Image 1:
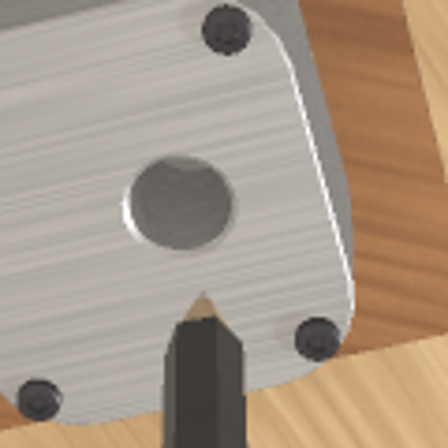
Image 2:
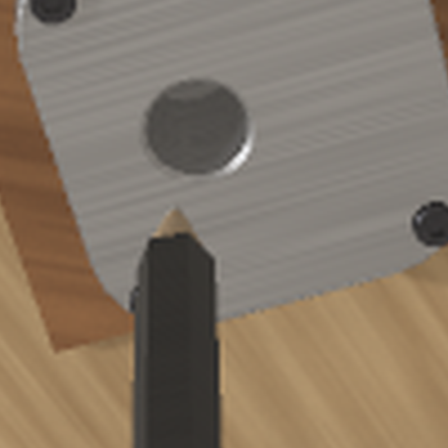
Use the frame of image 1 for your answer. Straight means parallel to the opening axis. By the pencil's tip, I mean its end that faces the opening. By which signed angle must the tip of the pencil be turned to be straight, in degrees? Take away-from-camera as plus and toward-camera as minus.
-2.2°
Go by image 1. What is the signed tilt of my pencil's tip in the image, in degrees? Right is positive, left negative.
-2.7°
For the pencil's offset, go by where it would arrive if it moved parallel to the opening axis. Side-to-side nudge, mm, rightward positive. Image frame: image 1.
-3.6 mm
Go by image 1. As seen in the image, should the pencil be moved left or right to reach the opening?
Left
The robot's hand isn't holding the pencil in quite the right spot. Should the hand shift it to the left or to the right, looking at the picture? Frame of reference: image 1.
It should shift it to the left.
